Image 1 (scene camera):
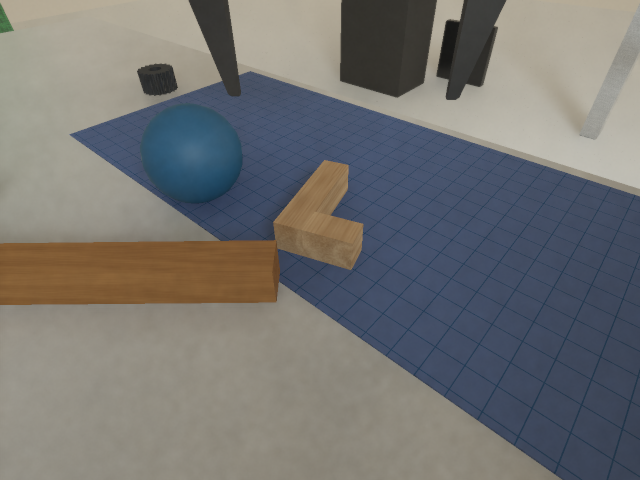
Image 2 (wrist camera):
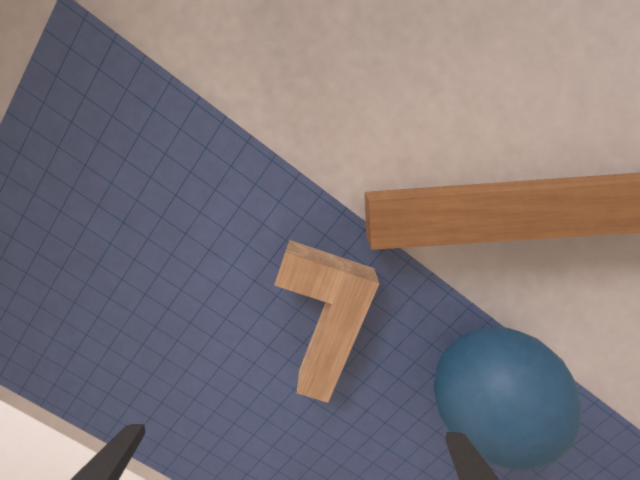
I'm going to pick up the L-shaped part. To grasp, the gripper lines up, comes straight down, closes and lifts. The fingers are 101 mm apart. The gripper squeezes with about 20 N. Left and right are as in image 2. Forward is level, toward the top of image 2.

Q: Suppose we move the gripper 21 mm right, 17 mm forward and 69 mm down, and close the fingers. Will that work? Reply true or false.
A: true
